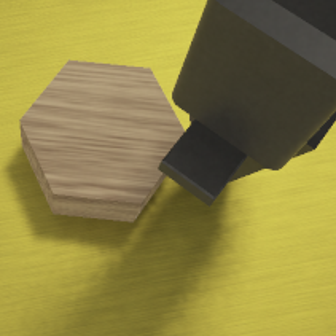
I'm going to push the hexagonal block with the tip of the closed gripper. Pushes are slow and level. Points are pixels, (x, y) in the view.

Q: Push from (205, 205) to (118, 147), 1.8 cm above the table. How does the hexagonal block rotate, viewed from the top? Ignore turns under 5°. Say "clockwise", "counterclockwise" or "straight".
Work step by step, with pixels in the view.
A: In the view, it goes mostly left.
The center of mass is at (101, 141). Projected to the push's height, it's at (102, 136).
The push's line passes through the center of mass.
Pushing left, through the center of mass, slides it with almost no turn.
Answer: straight
